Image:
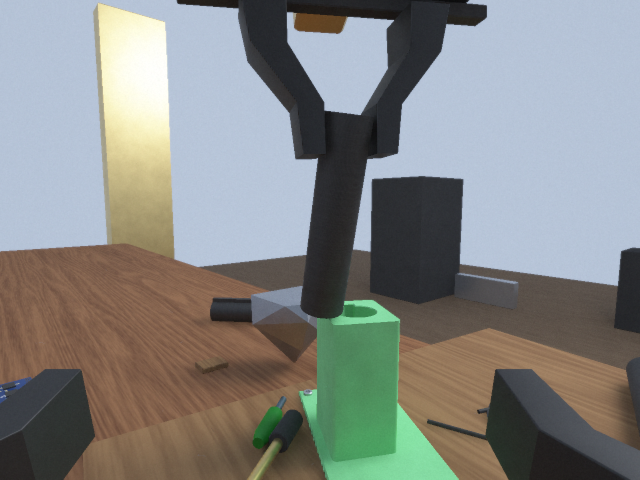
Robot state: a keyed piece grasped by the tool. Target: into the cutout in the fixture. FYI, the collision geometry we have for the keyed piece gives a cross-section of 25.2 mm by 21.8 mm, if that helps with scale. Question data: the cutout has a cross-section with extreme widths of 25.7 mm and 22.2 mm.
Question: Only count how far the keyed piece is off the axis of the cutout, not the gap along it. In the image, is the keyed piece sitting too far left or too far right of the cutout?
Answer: Left
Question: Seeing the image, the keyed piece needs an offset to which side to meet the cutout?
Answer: The right
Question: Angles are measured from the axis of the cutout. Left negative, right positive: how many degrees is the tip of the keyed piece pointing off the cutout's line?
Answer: -8°
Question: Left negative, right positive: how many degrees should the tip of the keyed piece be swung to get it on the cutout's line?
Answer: 8°
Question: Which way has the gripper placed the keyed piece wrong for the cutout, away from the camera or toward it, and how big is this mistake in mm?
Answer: Toward the camera, 10.6 mm.
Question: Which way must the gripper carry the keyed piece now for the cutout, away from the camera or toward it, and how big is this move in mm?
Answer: Away from the camera, 10.6 mm.
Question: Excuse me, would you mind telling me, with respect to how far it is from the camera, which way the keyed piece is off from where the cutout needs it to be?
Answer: Too near the camera
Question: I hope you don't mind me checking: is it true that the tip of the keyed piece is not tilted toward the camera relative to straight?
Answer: Yes
